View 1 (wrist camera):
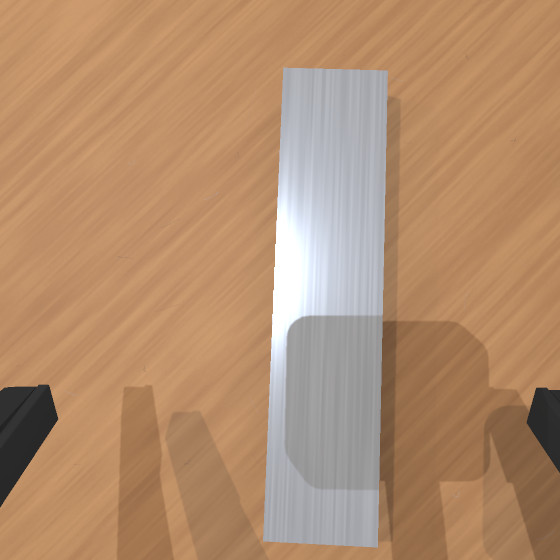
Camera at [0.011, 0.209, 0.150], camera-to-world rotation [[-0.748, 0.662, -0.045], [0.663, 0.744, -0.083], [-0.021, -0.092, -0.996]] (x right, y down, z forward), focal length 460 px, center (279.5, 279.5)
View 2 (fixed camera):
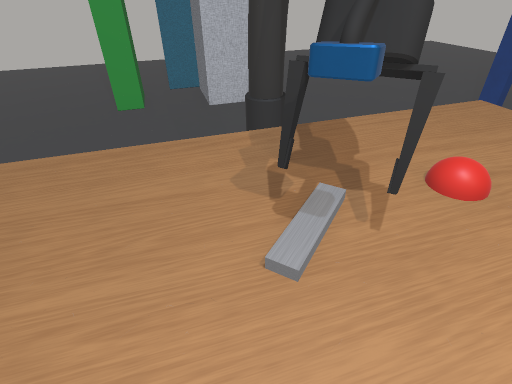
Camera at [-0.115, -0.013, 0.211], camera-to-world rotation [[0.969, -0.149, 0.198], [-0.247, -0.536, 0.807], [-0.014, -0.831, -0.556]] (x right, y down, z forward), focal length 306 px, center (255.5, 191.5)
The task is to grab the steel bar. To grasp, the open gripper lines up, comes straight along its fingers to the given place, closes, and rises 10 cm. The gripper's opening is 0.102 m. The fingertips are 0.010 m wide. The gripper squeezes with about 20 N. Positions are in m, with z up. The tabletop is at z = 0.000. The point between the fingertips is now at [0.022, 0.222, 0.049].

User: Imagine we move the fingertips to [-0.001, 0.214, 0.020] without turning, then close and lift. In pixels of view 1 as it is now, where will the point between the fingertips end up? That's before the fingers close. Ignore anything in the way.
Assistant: [331, 307]

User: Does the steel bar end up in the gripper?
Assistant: No.

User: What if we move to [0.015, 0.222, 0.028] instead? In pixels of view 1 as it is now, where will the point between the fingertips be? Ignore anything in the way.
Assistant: [310, 369]

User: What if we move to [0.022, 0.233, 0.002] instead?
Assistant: [314, 404]

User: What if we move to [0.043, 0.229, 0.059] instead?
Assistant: [234, 514]

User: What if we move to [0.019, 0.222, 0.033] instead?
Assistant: [300, 381]

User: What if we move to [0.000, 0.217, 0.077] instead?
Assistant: [372, 314]

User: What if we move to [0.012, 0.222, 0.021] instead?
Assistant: [316, 360]
